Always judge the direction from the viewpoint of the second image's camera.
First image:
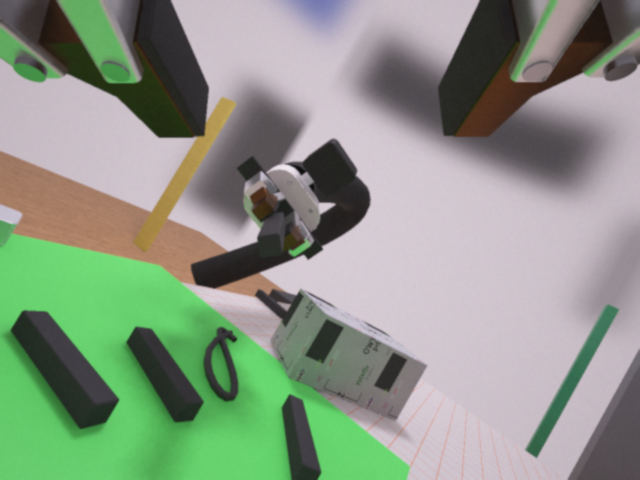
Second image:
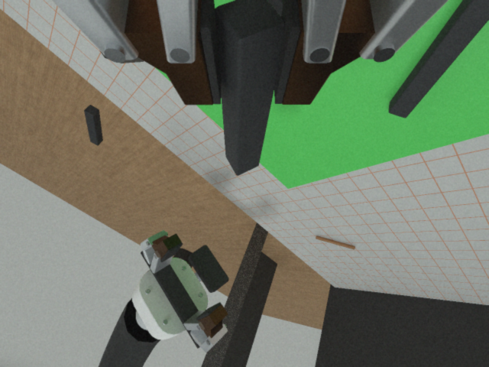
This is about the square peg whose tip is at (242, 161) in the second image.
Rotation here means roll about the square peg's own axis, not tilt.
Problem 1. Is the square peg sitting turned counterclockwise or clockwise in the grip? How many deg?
counterclockwise, 28 degrees
